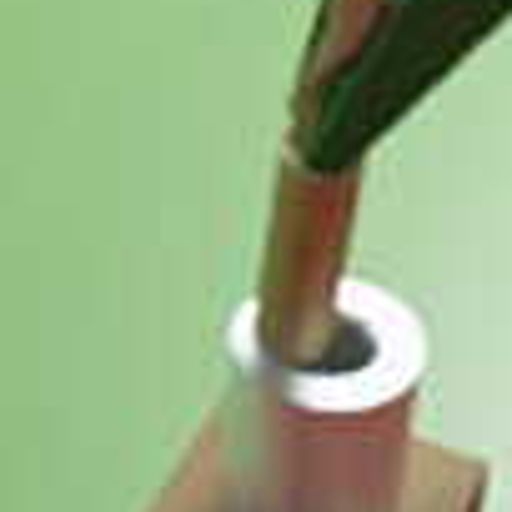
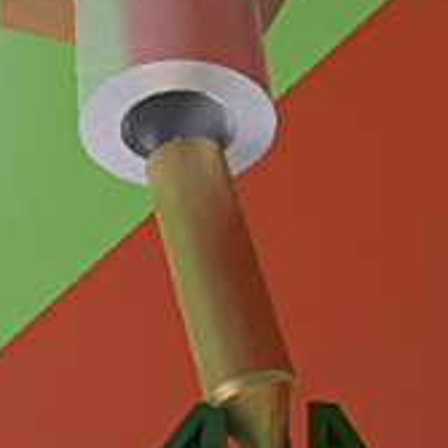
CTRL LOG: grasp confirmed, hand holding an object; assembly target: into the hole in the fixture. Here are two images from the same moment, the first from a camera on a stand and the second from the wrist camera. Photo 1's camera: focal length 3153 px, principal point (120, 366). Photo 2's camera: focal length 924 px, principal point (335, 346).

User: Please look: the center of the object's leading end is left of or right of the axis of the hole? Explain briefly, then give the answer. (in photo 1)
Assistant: Leading end at (290, 336), hole at (328, 341)
Gap along the axis ≈ 0.9 mm
Pushed straight in, it lands at (290, 341)
Its miss has a component of 37.7 px left
Scale that way ≈ 6.98 px/mm
Offset = 37.7 / 6.98 = 5.4 mm
So: left

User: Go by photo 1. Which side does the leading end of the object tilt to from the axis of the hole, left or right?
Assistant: left

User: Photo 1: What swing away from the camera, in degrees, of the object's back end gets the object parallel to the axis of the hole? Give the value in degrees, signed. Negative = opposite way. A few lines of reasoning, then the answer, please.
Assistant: If it were straight, the object would be seen about 48° from end-on
It's seen about 40° from end-on
Its back end leans 48 - 40 = 8° towards the camera, so its leading end points away from the camera
So: 8
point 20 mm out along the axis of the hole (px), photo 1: (340, 234)
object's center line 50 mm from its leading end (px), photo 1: (334, 93)
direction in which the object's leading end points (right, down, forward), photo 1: [-0.07, 0.63, 0.77]
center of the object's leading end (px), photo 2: (183, 158)
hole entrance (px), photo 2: (179, 129)
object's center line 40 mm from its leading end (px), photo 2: (253, 398)
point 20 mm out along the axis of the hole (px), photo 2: (191, 249)
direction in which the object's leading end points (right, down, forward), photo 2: [-0.29, -0.85, 0.43]
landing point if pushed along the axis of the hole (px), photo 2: (183, 154)

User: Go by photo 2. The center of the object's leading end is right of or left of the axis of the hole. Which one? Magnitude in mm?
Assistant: right, 0.2 mm
